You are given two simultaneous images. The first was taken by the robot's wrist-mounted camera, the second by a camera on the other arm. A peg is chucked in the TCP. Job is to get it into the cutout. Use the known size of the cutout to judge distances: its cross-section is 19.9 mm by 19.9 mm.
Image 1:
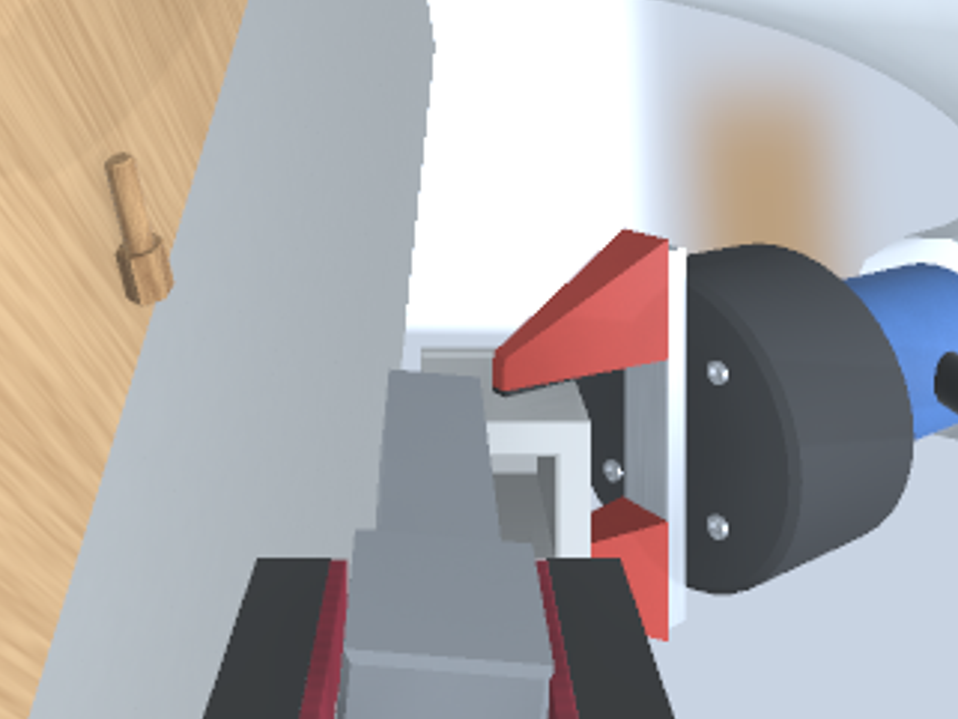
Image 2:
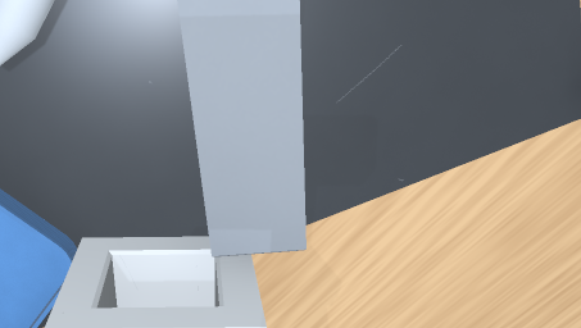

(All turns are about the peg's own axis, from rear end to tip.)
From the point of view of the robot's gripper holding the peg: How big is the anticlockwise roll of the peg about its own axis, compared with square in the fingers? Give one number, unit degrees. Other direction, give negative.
-6
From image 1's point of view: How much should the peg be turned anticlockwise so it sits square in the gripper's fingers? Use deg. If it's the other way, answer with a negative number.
6
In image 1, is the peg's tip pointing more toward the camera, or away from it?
away
